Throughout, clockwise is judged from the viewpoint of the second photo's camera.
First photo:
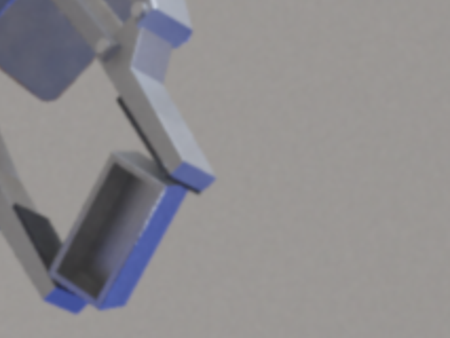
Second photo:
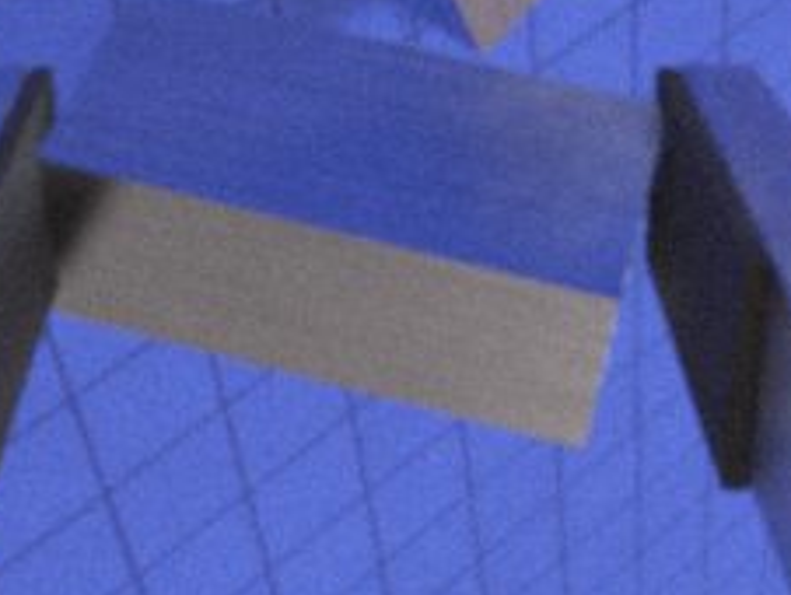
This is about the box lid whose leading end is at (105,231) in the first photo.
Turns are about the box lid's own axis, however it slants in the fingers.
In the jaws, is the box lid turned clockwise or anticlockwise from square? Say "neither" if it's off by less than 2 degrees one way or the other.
clockwise

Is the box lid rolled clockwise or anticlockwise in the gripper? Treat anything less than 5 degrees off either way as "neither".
clockwise
